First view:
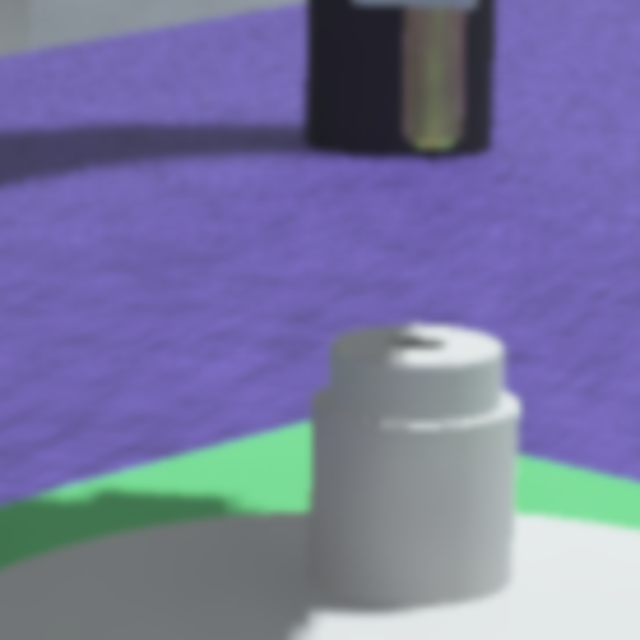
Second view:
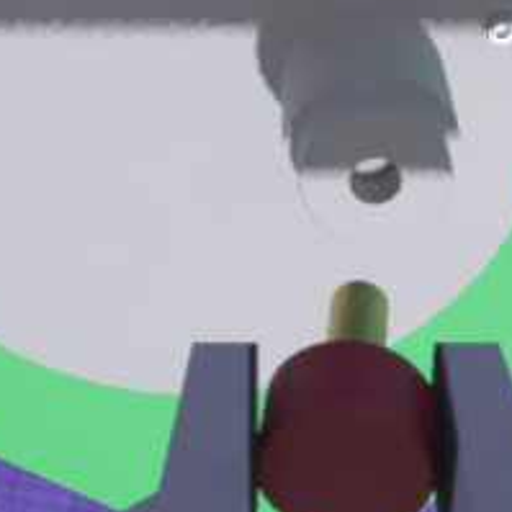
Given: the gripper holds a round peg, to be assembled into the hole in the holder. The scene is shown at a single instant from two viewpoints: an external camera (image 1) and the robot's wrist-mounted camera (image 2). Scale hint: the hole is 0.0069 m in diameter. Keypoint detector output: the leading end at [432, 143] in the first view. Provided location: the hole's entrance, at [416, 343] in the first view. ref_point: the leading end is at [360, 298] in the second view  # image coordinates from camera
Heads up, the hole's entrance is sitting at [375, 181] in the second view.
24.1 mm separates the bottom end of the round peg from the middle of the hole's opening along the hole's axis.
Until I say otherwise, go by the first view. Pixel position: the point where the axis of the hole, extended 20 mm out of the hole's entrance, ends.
[421, 173]
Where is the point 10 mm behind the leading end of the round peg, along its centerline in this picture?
[434, 56]
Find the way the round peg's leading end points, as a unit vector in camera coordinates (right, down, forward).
[-0.04, 0.93, 0.37]
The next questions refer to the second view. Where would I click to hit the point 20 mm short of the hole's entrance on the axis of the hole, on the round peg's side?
[386, 267]
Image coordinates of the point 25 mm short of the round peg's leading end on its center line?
[346, 443]
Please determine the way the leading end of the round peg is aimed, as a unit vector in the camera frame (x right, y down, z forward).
[0.11, -0.55, 0.83]
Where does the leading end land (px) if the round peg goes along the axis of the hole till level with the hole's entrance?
[349, 191]
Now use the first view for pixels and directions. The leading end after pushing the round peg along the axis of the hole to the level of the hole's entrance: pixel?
[426, 350]
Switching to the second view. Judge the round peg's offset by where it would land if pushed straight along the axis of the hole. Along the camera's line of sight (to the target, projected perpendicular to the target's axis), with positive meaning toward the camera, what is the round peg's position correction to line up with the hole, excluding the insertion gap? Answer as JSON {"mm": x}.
{"mm": 1.1}
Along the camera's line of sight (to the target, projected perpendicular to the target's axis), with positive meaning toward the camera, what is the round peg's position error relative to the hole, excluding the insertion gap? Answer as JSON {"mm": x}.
{"mm": -1.1}
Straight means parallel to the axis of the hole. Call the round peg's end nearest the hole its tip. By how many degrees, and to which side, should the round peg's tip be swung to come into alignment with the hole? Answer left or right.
6 degrees, left
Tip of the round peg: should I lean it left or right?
Left.
